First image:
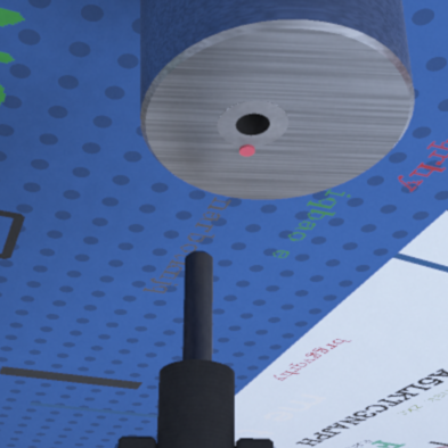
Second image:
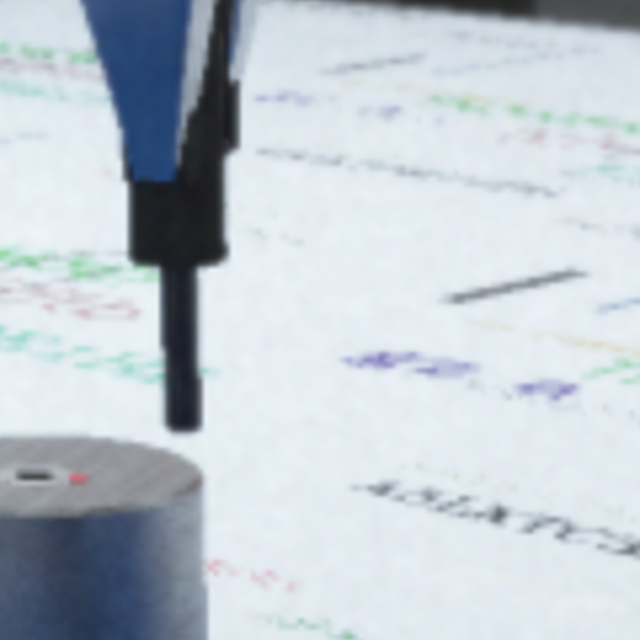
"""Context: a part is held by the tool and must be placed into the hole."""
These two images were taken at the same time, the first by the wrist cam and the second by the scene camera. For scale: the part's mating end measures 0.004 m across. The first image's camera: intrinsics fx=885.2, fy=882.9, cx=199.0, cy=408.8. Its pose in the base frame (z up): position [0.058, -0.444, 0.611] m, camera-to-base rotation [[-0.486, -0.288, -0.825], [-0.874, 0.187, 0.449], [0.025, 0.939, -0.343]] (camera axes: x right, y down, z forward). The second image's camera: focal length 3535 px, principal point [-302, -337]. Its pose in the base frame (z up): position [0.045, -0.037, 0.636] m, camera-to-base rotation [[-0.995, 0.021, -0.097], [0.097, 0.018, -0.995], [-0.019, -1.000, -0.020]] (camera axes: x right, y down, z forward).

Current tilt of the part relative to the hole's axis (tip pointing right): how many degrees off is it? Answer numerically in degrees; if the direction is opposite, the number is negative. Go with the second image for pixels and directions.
1

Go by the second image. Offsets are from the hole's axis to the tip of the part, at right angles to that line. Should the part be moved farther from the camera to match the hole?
Yes

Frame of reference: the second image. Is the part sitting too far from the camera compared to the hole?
No

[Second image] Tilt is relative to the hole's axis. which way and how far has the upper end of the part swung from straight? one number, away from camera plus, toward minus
-2°

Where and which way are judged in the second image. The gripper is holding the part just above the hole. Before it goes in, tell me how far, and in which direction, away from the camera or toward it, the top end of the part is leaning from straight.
2 degrees, toward the camera

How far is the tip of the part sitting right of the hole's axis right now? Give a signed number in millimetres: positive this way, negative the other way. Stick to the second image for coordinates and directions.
15.5

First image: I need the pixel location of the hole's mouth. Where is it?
[252, 124]

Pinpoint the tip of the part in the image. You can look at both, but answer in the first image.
[199, 255]

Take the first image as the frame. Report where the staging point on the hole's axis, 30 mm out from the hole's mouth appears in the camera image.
[265, 345]

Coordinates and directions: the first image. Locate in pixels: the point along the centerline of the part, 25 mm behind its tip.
[196, 424]

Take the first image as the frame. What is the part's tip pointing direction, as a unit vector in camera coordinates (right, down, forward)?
[0.02, -0.94, 0.34]

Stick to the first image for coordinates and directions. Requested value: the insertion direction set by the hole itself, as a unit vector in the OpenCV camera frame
[-0.03, -0.94, 0.34]

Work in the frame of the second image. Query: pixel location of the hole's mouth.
[34, 476]

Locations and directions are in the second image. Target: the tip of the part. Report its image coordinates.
[183, 431]

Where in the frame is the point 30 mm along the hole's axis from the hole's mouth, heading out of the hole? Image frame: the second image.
[30, 195]

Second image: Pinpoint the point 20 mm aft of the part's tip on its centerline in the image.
[178, 239]

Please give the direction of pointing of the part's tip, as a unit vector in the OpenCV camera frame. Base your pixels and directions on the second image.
[0.03, 1.00, 0.06]

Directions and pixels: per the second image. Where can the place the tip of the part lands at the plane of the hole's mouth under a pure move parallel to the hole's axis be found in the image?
[184, 506]

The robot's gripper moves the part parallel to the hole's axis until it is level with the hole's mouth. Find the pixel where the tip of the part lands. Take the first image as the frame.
[197, 208]

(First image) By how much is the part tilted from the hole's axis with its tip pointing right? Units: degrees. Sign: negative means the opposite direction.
2

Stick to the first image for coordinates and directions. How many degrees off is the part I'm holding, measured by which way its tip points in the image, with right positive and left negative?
2°
